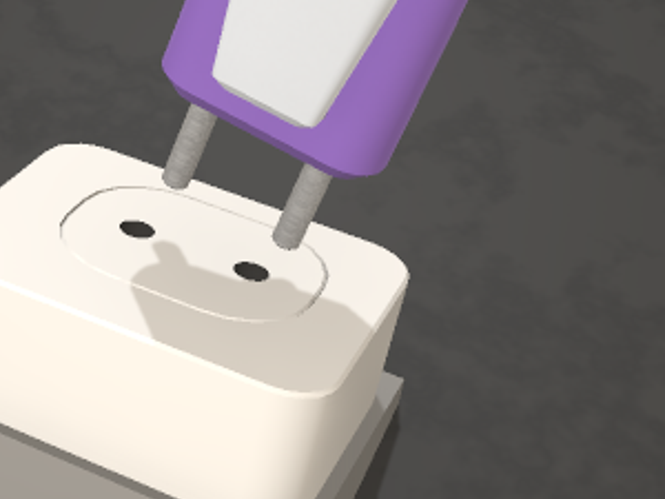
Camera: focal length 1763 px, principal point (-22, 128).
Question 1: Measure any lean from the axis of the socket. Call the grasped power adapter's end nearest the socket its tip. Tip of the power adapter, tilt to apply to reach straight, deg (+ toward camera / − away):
6°
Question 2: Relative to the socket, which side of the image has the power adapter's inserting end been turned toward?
Left
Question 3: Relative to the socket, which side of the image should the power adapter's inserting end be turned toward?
Right
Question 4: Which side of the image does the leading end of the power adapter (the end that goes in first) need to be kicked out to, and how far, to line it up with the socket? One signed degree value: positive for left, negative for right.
-9°
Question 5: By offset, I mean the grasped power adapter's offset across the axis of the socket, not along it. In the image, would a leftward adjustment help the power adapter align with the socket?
Yes
